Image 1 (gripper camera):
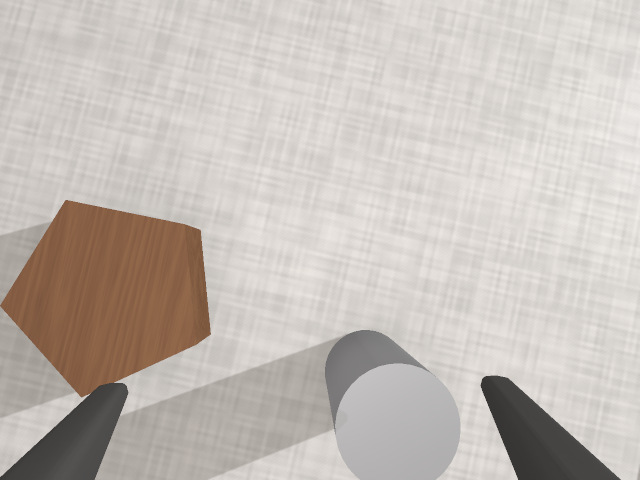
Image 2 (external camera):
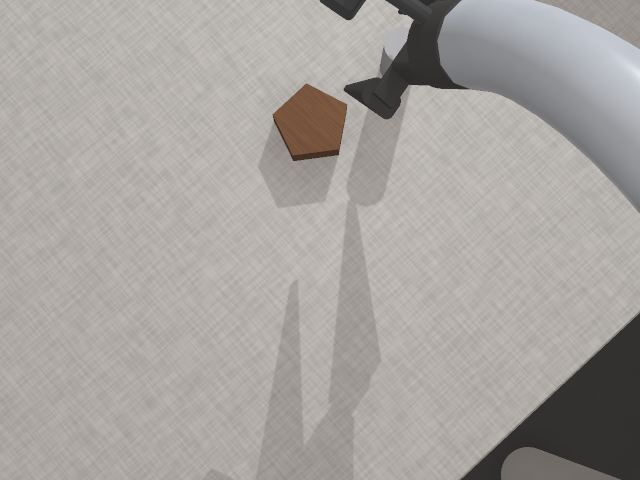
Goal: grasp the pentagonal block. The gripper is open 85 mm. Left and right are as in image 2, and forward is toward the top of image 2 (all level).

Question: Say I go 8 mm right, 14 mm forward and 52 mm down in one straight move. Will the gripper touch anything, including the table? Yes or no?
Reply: No
